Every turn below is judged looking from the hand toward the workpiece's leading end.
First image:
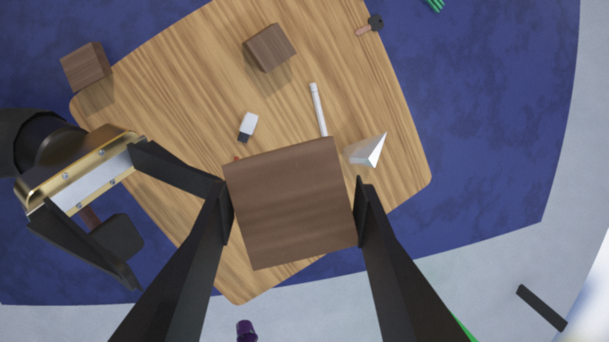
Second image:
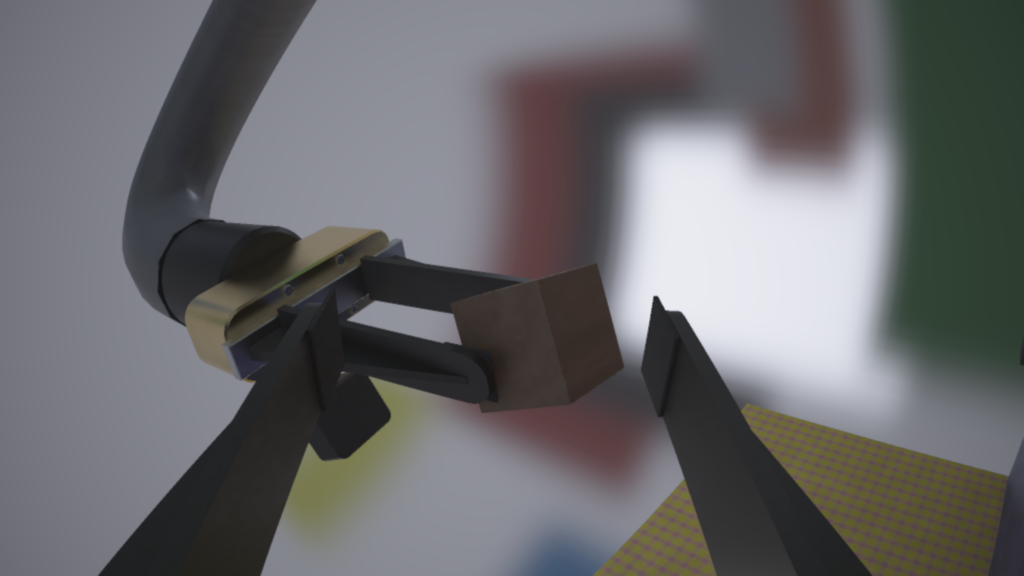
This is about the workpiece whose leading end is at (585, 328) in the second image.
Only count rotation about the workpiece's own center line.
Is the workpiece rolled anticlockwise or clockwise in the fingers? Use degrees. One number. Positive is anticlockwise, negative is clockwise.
16
